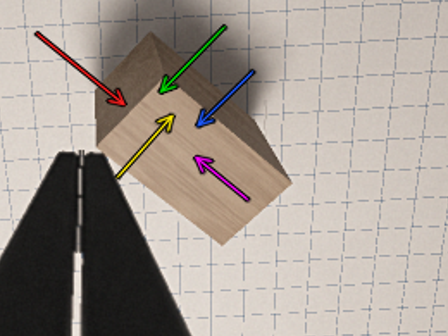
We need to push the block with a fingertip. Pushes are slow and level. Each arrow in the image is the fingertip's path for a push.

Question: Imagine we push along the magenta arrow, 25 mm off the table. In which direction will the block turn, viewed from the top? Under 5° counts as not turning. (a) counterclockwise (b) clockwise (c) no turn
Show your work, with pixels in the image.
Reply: The push goes from [247, 199] to [196, 157].
In the image, it goes mostly left.
The center of mass is at [184, 132]. Projected to the push's height, it's at [181, 125].
The push's line passes below the center of mass.
Pushing left, below the center of mass, turns it clockwise.
Answer: b
